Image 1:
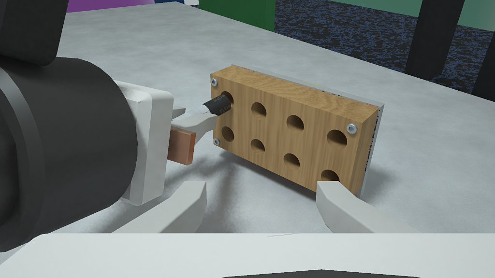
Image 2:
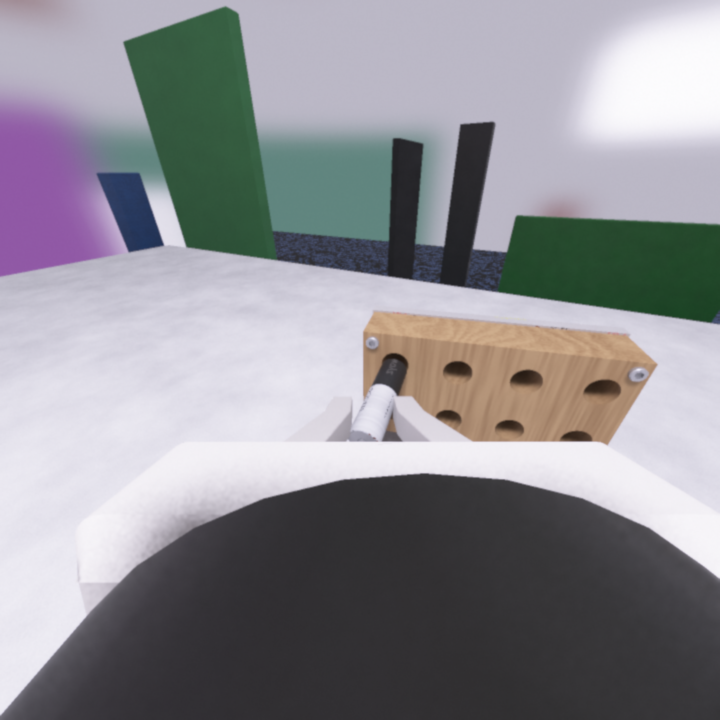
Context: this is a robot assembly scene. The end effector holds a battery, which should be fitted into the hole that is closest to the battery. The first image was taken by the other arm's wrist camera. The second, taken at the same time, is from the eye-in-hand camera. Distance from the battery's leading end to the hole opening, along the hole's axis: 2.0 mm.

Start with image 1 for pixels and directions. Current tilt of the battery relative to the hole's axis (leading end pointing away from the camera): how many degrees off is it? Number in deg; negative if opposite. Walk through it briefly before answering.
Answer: If it were straight, the battery would be seen about 48° from end-on
It's seen about 56° from end-on
Its tail end leans 56 - 48 = 8° away from the camera, so its leading end points towards the camera
Answer: -8

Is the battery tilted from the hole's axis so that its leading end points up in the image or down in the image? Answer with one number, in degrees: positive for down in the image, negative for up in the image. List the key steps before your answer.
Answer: Leading end at (225, 102)
20 mm back along its center line: (206, 112)
If it were straight, that would be at (208, 110)
The difference has a component of 0.8 px down in the image
At about 1.29 px/mm, that's 0.8 / 1.29 = 0.6 mm
Its tail end leans asin(0.6 / 20) = 2° that way, so its leading end points up in the image
Answer: -2
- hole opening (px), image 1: (227, 99)
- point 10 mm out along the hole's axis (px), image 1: (218, 103)
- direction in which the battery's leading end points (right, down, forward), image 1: [0.69, -0.45, 0.56]
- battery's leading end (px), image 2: (394, 369)
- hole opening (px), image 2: (395, 364)
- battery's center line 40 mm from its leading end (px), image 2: (370, 424)
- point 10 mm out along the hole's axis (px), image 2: (391, 374)
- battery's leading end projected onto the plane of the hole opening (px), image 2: (394, 367)
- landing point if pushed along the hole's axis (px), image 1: (227, 101)

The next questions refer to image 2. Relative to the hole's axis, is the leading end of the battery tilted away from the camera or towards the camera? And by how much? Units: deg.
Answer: towards, 7°

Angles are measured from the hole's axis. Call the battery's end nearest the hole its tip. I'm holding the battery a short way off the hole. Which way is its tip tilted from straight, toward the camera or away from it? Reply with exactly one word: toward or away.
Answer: toward
